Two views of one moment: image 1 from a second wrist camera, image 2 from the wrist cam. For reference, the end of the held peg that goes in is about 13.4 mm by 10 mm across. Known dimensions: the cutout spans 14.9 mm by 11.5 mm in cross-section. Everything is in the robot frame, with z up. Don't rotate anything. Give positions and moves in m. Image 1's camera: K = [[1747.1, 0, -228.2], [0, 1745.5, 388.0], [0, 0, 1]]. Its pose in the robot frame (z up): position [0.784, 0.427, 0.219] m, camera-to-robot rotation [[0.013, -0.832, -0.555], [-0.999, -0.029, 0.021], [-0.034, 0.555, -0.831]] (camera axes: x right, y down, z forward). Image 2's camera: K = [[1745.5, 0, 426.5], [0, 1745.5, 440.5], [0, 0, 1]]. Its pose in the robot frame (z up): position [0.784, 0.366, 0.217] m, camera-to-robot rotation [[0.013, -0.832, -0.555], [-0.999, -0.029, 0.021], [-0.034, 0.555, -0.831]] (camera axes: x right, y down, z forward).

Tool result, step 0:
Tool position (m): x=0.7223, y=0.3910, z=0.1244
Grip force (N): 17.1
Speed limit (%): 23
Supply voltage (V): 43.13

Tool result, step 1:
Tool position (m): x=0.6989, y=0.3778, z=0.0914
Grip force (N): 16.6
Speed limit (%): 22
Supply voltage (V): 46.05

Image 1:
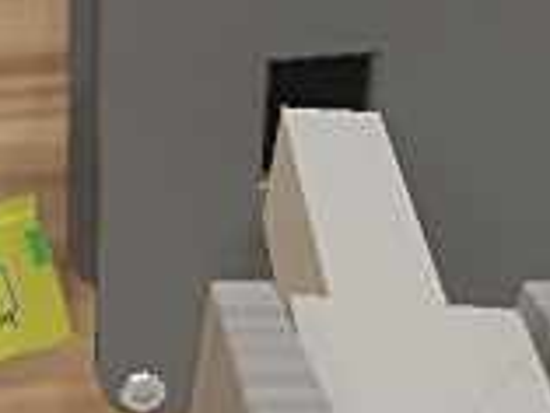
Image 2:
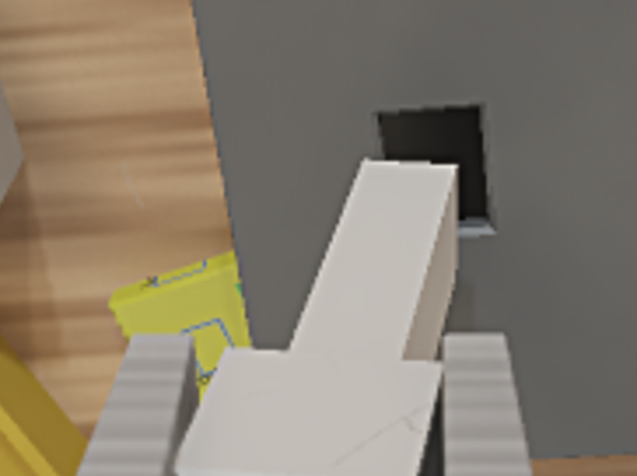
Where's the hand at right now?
x=0.6989, y=0.3778, z=0.0914
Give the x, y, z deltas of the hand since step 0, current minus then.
x=-0.0234, y=-0.0132, z=-0.0330
